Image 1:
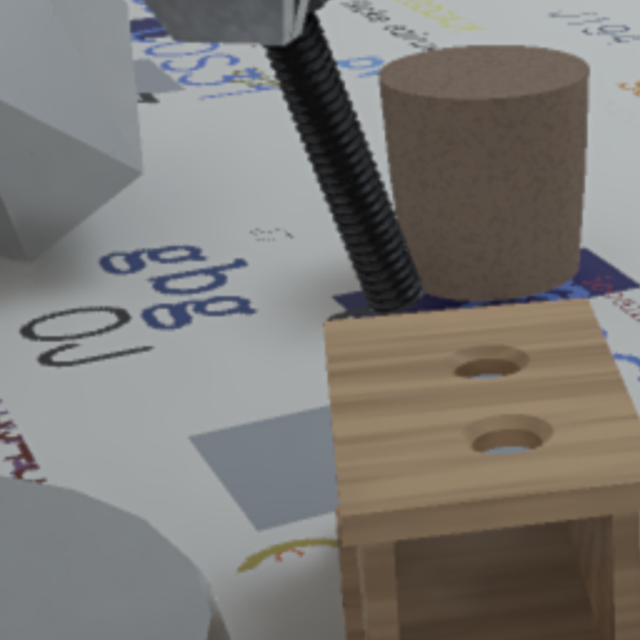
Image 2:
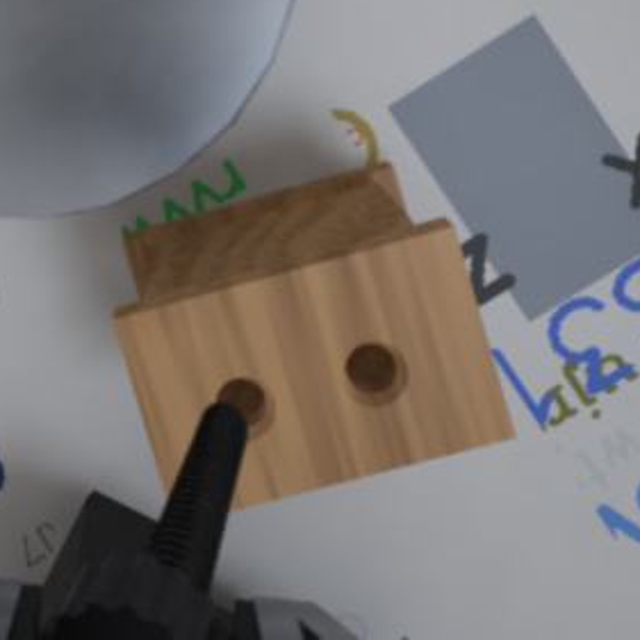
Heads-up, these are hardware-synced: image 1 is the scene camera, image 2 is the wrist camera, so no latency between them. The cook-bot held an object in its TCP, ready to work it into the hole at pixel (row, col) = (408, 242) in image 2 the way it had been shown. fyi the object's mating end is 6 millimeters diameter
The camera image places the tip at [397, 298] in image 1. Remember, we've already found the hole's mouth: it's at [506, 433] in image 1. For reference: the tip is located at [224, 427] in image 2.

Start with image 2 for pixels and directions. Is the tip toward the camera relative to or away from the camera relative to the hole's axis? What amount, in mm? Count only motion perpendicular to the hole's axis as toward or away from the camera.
toward, 10.3 mm
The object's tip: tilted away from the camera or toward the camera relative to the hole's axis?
away
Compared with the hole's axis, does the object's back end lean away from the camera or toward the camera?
toward
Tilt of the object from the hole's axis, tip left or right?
right
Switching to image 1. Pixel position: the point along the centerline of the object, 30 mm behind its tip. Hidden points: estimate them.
[296, 45]
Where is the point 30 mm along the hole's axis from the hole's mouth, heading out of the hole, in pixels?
[496, 163]
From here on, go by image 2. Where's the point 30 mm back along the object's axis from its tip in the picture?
[162, 613]
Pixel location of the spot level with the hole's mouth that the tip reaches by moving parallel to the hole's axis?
[213, 342]
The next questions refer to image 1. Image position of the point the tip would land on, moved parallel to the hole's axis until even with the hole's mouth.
[405, 449]
